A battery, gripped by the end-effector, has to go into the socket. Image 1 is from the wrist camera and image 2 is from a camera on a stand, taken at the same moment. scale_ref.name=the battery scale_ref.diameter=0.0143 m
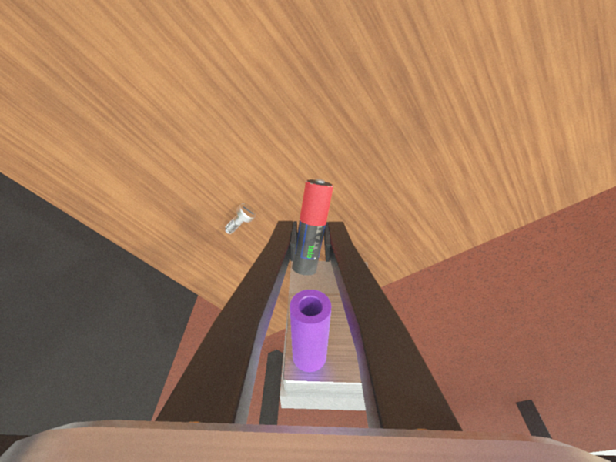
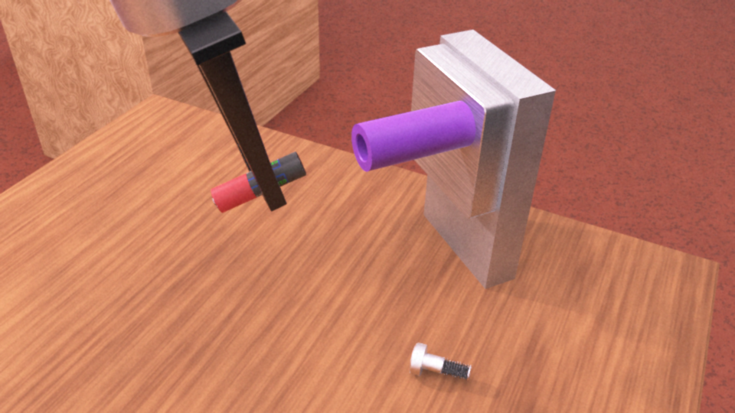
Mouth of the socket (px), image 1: [310, 305]
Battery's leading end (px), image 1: [304, 269]
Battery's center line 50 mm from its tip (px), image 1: [319, 182]
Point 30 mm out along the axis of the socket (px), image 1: [311, 275]
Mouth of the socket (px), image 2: [361, 147]
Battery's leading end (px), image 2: [301, 163]
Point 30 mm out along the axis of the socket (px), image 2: [311, 159]
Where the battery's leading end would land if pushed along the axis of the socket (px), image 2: [364, 147]
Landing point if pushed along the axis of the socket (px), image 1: [304, 308]

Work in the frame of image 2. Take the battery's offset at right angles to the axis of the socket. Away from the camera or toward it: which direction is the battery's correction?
Away from the camera.

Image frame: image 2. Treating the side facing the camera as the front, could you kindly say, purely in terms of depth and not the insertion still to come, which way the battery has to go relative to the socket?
Toward the back

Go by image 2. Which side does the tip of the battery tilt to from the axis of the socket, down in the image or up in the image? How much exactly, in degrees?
Up, 11°

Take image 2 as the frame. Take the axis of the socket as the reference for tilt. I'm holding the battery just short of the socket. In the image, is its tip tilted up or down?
Up

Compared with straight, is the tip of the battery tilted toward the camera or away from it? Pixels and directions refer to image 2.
The tip is tilted 19° toward the camera.

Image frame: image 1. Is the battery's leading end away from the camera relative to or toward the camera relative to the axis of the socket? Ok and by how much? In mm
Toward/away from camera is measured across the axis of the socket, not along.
Toward, 2.5 mm

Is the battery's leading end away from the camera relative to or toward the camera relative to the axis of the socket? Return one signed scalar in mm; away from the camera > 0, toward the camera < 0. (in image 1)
-2.5
